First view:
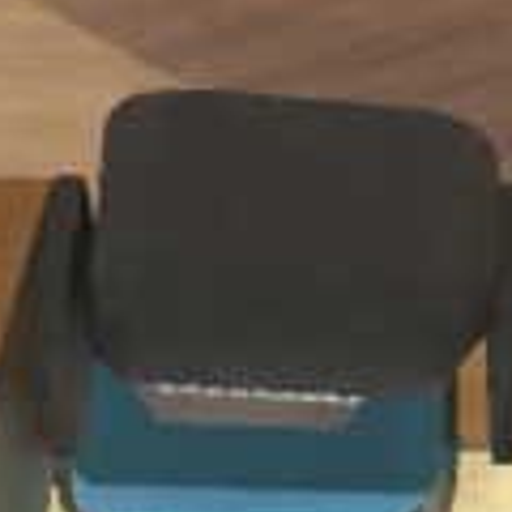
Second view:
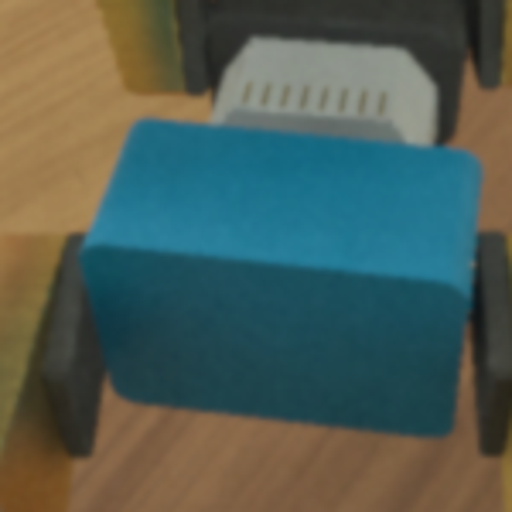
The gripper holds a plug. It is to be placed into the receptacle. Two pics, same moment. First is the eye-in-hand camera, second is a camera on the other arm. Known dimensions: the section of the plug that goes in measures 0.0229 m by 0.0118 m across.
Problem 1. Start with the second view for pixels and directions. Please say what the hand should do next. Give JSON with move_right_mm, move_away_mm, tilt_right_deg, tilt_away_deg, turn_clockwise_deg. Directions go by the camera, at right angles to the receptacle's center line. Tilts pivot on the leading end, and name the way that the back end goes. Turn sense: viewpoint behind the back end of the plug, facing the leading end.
{"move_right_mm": 0.1, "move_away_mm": 0.2, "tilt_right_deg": 0, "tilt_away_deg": 0, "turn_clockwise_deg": -1}
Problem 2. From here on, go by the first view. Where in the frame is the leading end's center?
(263, 330)
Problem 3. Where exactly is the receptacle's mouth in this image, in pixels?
(253, 358)
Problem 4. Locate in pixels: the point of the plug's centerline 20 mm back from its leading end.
(290, 250)
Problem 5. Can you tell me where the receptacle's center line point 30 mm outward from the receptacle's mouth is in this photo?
(292, 244)
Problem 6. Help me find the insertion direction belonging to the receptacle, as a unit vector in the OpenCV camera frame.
[-0.17, 0.30, 0.94]
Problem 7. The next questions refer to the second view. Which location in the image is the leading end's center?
(313, 157)
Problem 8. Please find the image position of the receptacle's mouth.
(297, 223)
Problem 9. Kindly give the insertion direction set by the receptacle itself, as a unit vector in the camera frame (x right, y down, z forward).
[-0.14, 0.76, -0.64]
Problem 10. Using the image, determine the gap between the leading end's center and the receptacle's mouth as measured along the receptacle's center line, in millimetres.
9
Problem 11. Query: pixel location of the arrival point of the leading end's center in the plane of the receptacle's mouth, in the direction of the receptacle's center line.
(297, 222)
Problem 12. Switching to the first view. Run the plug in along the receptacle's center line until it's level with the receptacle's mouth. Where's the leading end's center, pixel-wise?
(252, 360)
